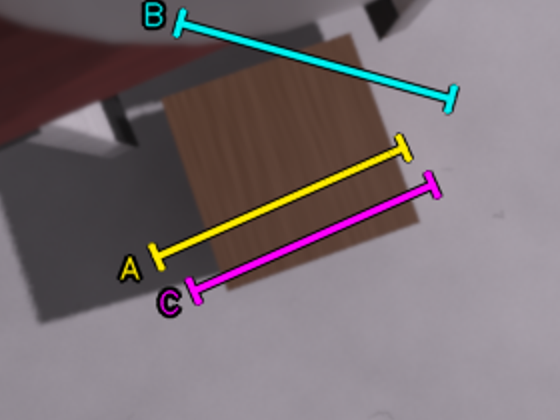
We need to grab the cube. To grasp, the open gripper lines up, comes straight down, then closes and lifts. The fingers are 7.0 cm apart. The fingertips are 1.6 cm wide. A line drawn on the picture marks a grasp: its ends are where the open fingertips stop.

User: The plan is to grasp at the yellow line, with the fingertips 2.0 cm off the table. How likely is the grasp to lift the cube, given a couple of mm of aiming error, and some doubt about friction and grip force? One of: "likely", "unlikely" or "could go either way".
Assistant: likely
